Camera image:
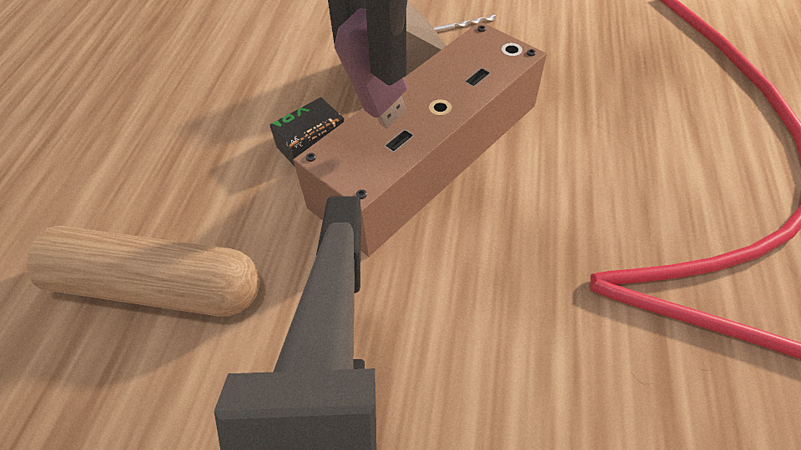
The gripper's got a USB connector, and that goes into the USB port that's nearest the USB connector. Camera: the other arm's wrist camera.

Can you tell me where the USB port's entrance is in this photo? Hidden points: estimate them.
(399, 140)
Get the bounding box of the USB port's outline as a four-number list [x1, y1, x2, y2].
[385, 129, 413, 151]
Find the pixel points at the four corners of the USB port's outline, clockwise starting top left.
(385, 145), (404, 129), (413, 135), (393, 151)
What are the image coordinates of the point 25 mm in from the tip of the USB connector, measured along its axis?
(377, 77)
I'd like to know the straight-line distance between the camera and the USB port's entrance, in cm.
23.2 cm
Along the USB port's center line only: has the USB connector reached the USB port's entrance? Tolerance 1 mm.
No
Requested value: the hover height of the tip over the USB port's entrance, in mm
12.7
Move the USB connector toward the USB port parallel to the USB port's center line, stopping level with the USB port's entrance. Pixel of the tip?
(394, 138)
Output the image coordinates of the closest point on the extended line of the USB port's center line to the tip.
(398, 118)
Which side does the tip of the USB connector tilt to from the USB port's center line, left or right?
Right
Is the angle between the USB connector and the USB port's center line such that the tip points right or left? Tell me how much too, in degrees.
12 deg right
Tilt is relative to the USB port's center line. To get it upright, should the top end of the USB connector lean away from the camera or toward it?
away
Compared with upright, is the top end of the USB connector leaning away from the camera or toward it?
toward
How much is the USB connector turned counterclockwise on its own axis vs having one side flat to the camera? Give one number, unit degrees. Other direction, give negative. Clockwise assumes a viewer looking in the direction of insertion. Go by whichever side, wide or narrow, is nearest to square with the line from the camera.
27
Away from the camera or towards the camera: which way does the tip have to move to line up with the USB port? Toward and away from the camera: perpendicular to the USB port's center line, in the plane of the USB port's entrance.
Towards
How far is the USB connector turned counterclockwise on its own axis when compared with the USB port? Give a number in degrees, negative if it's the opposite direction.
-4
